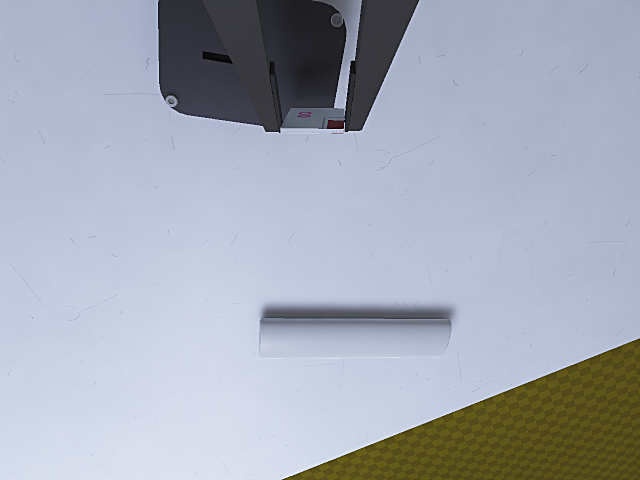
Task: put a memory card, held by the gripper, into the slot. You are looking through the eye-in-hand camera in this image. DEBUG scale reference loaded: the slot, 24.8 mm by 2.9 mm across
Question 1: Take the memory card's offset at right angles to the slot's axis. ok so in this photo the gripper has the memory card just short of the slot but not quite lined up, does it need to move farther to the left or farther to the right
farther to the left

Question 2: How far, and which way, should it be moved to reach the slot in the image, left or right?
36.2 mm left

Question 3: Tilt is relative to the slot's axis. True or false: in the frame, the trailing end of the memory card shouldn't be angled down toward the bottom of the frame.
True

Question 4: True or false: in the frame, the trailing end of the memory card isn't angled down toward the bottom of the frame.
False

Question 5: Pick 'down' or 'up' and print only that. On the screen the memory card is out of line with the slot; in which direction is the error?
down

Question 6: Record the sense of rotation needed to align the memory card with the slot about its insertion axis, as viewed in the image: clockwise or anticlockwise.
clockwise

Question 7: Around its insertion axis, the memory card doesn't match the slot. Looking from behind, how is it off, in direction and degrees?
Counter-clockwise by 10°

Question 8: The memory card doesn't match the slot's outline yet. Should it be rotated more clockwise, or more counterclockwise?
It should be rotated more clockwise.

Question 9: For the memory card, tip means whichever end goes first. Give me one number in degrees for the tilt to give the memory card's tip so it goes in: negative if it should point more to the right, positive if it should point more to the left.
+10°
